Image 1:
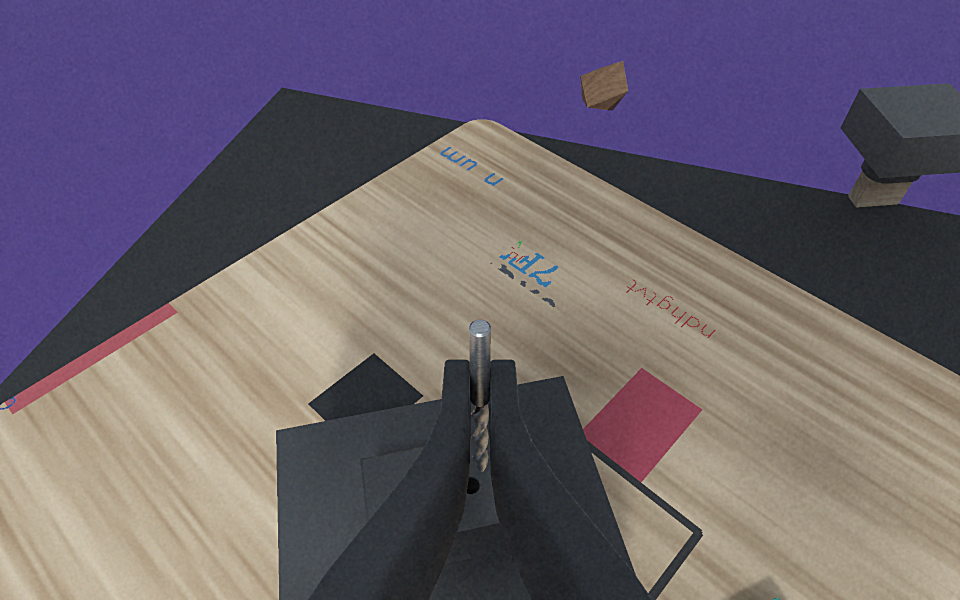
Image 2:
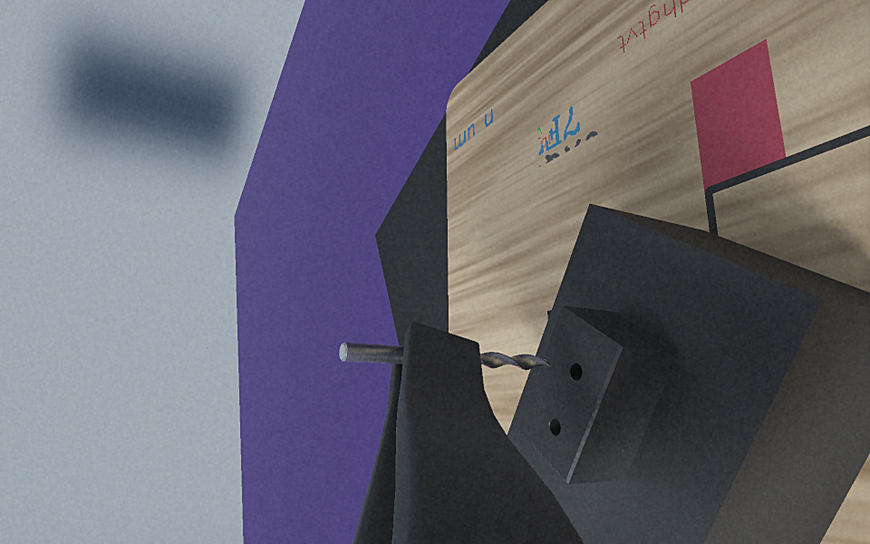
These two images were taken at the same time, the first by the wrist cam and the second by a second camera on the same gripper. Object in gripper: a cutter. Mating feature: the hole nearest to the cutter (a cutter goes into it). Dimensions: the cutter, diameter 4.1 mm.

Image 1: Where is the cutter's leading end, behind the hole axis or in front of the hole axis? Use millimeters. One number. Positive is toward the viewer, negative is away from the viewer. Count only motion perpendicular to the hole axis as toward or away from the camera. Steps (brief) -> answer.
Image 1: leading end at x=479, y=464, hole at x=470, y=485
Image 2: leading end at x=545, y=363, hole at x=575, y=371
Let g be the gap along the axis, d the offset away from image 1's camera, and s the offset to the right in image 1
s ≈ 2.4 mm
In image 1 it looks 4.8 mm out along the axis: 0.41 g + 0.91 d - 0.02 s = 4.8
In image 2 it looks 7.6 mm out along the axis: 0.73 g + 0.53 d - 0.43 s = 7.6
Solving: g = 11.8 mm, d = 0.0 mm
Answer: 0.0
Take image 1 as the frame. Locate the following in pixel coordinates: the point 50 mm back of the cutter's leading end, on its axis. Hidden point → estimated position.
x=479, y=345
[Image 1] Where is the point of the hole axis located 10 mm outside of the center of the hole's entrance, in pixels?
x=470, y=468
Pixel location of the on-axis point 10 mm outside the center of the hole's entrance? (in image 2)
x=546, y=370
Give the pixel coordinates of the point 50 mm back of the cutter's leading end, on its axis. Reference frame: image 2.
x=367, y=353
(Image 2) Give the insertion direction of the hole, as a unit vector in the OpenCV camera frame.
[0.87, 0.12, 0.48]
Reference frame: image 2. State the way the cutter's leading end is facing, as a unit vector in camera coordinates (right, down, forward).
[0.87, 0.12, 0.48]
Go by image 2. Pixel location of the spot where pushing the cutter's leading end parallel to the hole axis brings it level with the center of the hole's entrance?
x=579, y=365
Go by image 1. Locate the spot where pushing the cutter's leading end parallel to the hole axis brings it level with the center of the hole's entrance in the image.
x=480, y=485
